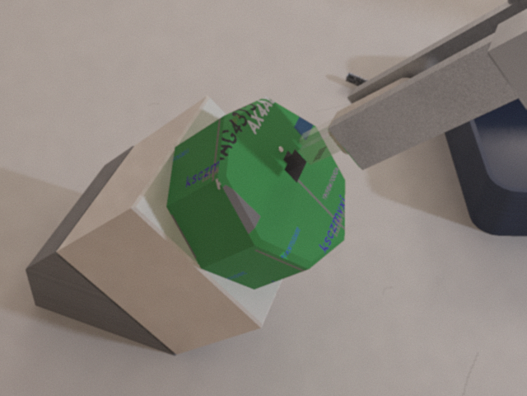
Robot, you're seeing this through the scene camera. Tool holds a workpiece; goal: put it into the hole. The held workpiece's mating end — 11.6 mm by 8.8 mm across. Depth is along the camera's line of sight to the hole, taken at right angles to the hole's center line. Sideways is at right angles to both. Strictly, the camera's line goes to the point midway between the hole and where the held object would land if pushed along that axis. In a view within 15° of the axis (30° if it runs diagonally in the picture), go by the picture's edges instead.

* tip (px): (309, 149)
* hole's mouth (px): (295, 165)
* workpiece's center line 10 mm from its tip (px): (330, 138)
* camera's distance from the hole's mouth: 26.6 cm
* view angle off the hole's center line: 51 degrees
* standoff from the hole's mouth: 8 mm
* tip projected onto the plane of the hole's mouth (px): (294, 157)
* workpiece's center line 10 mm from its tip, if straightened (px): (330, 138)
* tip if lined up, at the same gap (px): (311, 157)

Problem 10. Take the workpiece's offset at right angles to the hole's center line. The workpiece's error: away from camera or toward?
Away from the camera.

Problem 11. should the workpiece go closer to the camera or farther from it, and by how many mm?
closer to the camera, 2 mm
